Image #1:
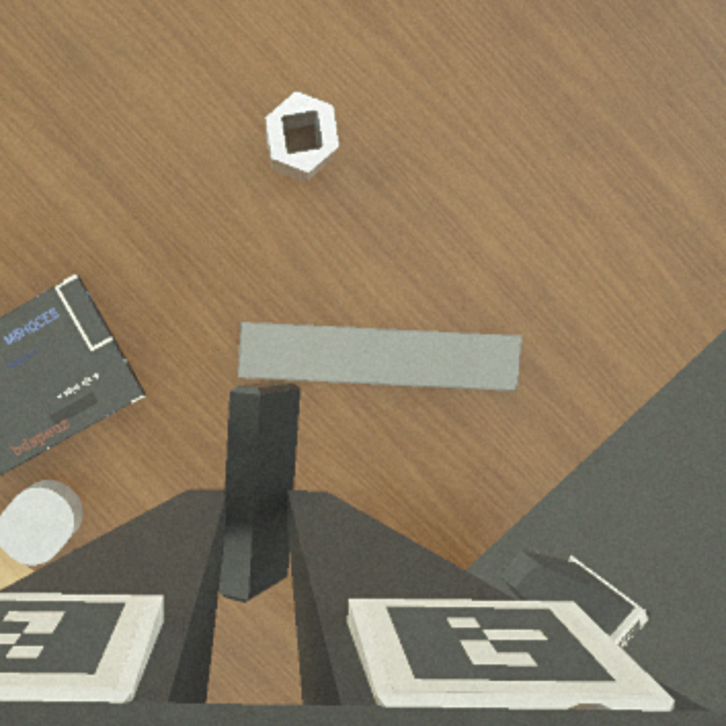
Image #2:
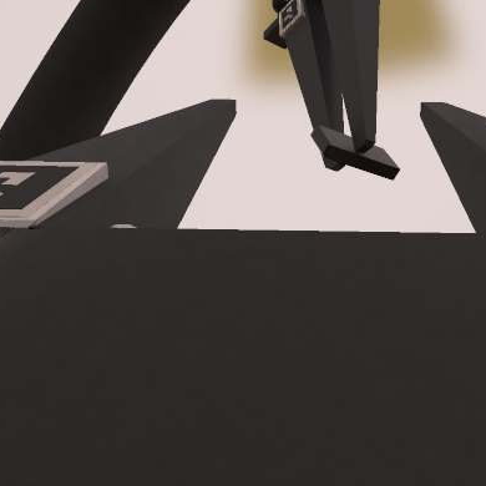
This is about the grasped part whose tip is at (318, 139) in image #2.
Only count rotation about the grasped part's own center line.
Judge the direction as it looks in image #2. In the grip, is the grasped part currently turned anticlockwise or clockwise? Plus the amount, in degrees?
Anticlockwise, 27°
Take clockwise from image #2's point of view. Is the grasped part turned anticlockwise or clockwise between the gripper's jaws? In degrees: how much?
Anticlockwise, 27°
